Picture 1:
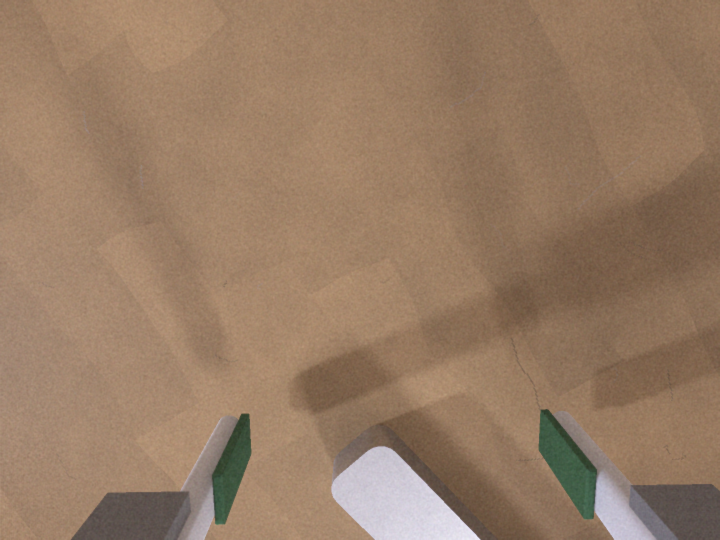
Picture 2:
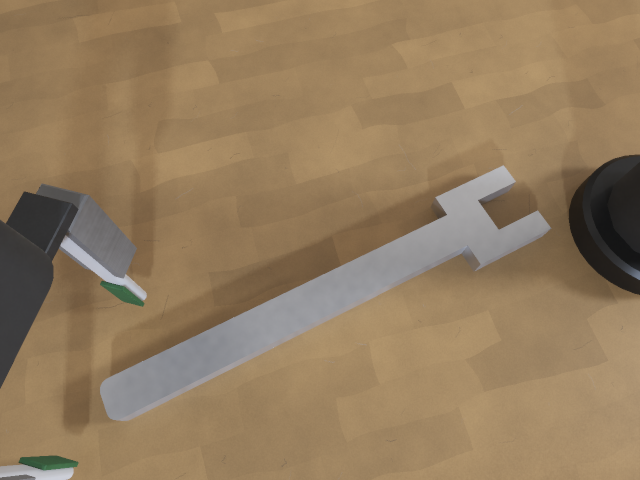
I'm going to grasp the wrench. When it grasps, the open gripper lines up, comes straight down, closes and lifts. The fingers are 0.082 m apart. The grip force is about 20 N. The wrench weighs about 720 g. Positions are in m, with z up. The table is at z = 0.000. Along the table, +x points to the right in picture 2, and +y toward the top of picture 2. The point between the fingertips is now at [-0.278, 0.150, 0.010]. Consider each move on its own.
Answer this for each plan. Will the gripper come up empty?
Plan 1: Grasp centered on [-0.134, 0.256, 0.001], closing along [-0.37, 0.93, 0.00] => Yes.
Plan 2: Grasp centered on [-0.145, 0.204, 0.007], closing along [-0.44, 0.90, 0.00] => No.
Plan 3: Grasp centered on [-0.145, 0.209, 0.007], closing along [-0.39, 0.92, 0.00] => No.
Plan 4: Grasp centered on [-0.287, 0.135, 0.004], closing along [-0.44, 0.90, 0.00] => Yes.
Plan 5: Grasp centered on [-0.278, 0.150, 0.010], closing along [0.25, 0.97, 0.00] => Yes.
